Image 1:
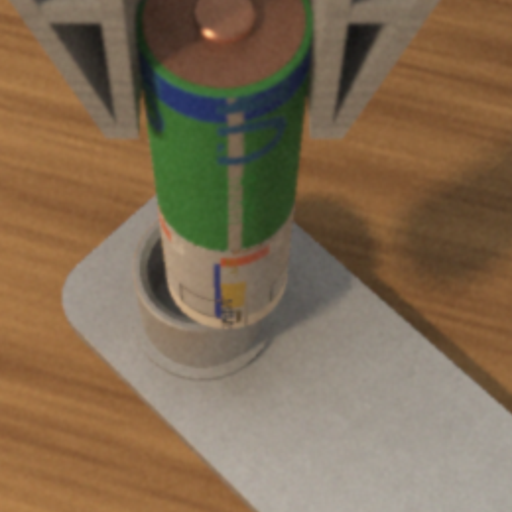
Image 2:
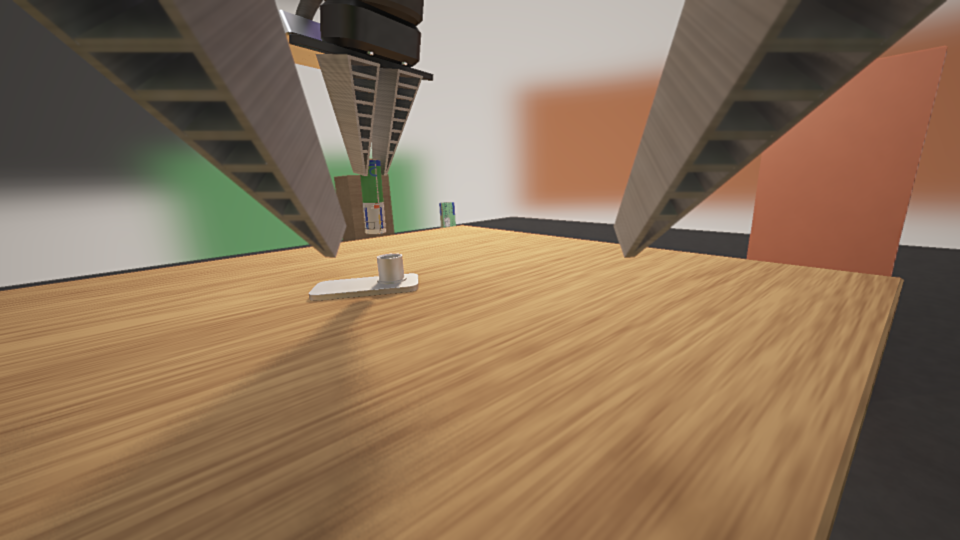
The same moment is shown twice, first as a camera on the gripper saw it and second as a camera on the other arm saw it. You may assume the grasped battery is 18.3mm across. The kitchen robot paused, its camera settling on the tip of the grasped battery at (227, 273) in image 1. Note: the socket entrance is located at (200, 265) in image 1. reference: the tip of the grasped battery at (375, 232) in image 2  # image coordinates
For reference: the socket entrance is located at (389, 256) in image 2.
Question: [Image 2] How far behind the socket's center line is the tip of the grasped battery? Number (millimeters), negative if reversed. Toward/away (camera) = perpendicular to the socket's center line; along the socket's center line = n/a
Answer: 4.8

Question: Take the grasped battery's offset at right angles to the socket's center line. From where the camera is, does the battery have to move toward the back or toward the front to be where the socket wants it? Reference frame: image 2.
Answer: front

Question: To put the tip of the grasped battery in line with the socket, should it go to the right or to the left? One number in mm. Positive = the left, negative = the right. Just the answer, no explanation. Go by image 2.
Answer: -9.9

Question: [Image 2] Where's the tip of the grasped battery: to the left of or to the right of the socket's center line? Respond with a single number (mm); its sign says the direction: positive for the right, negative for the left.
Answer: -9.9

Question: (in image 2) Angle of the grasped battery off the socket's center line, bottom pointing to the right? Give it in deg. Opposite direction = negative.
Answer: -2

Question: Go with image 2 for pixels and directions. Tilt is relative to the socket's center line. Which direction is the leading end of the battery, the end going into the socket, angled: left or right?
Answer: left

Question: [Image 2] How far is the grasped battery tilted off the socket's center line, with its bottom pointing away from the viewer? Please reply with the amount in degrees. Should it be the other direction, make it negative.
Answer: 1

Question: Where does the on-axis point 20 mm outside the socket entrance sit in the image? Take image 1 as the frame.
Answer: (197, 219)

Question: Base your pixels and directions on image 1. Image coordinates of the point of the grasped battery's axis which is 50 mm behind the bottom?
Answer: (225, 97)

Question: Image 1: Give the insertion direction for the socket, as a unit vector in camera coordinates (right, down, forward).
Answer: [0.00, 0.44, 0.90]

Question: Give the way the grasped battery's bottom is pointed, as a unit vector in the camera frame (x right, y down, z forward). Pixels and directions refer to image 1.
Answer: [0.01, 0.47, 0.88]

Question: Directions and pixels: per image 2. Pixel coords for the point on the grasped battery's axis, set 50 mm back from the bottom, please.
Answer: (371, 177)

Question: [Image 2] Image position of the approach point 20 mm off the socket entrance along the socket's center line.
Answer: (387, 235)

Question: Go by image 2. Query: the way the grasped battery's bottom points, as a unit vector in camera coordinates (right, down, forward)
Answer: [0.01, 0.96, 0.26]

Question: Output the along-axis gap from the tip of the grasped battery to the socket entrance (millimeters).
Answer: 22.4 mm

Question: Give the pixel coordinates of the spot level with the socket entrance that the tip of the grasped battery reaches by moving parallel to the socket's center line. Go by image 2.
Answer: (378, 256)

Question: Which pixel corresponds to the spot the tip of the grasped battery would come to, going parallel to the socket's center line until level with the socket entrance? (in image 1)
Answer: (226, 320)
